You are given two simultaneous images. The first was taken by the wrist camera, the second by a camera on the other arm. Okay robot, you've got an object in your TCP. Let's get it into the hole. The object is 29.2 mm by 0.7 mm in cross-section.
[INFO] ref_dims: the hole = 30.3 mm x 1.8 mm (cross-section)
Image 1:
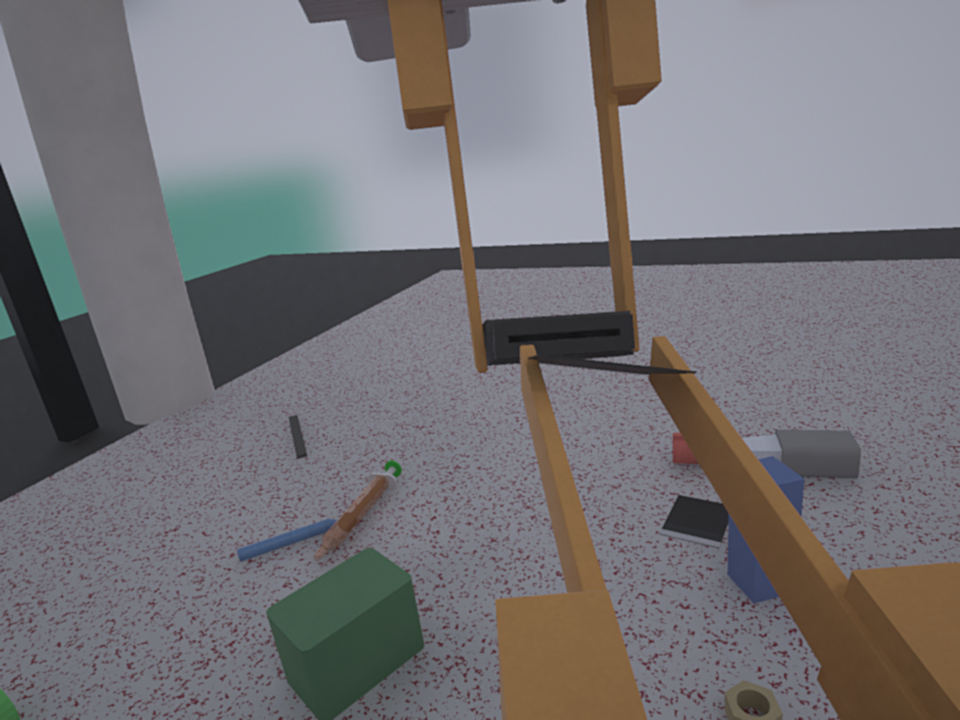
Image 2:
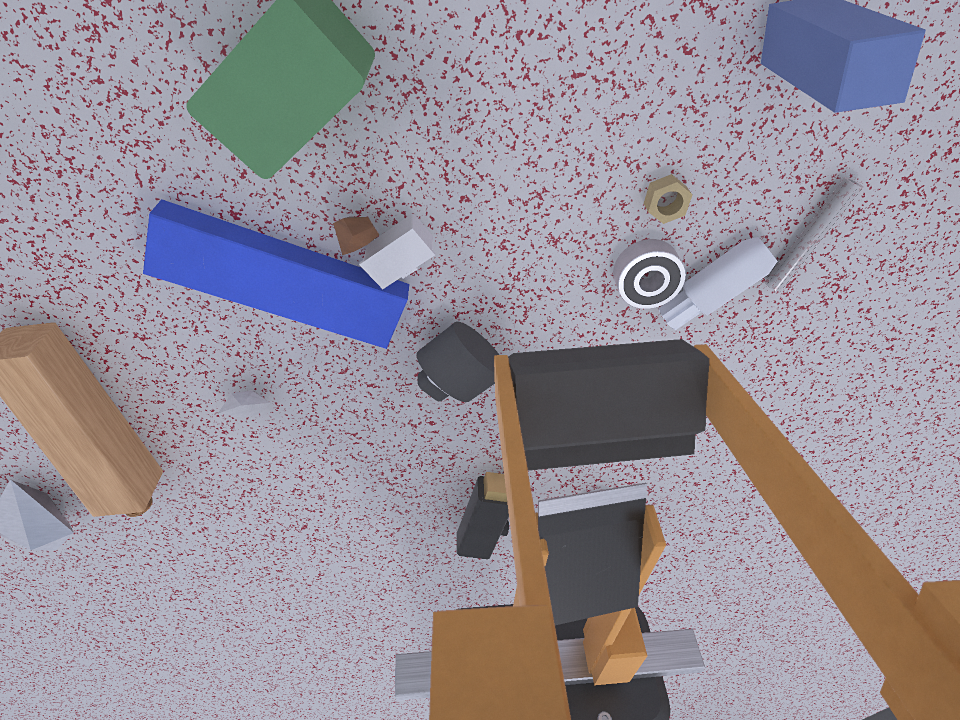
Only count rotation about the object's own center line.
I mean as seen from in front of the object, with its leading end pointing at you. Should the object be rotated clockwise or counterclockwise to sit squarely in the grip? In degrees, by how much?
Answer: clockwise, 10.2 degrees

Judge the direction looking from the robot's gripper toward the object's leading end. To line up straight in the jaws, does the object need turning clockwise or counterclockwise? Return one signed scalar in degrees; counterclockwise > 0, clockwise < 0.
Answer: +10.2
